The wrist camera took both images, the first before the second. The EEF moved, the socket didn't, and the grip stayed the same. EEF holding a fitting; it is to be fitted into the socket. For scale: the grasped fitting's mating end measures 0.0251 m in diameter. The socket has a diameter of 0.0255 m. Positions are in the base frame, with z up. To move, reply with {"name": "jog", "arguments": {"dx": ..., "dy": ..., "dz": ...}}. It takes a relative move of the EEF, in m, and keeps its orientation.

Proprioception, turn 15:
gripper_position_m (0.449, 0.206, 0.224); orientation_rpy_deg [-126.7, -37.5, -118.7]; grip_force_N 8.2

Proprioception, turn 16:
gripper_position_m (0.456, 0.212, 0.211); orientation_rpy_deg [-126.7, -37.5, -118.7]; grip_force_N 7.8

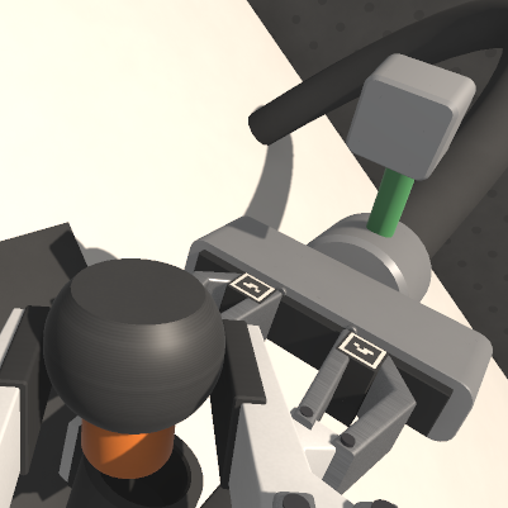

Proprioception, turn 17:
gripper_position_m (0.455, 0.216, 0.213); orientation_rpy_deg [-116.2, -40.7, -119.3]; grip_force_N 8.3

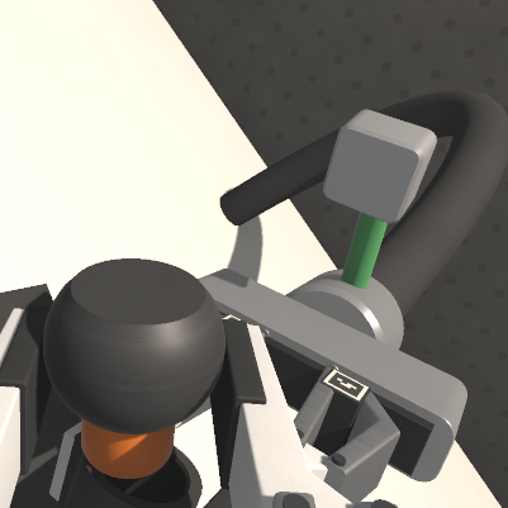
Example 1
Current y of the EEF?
0.216
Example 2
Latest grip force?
8.3 N
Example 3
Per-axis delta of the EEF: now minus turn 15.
(0.006, 0.010, -0.011)
